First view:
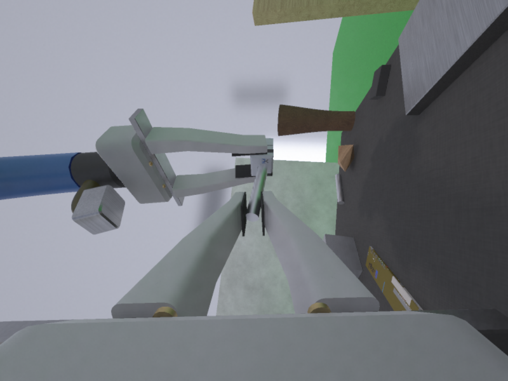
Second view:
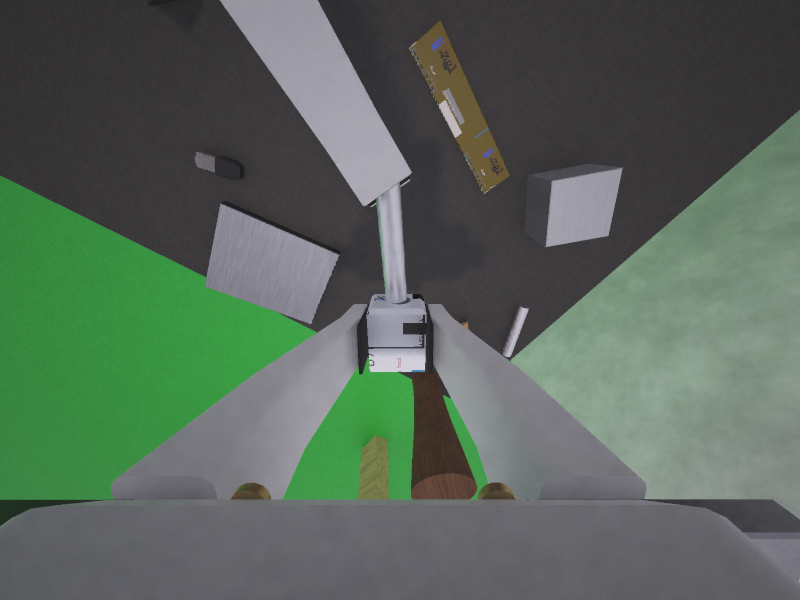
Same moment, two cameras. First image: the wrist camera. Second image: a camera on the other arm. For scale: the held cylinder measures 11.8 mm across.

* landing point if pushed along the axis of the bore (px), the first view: (263, 167)
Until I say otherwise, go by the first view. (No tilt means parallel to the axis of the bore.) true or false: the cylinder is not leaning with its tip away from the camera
false
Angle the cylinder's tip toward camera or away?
toward
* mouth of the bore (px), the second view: (399, 300)
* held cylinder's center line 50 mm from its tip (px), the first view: (256, 198)
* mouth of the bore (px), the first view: (262, 168)
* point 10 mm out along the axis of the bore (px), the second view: (399, 283)
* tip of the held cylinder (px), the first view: (263, 167)
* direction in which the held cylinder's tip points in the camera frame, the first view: [0.16, -0.69, 0.71]
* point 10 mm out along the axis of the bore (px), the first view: (262, 174)
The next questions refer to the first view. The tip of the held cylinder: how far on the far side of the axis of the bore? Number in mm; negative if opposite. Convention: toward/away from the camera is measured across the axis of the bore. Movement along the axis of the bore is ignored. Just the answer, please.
-1.7
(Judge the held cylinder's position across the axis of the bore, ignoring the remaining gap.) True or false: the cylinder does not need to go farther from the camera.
False
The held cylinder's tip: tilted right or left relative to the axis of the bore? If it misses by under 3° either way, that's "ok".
right
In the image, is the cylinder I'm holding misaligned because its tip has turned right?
Yes
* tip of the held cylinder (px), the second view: (396, 298)
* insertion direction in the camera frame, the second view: [0.00, 0.93, 0.37]
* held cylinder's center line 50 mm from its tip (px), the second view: (388, 204)
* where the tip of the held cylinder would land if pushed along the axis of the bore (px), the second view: (396, 299)
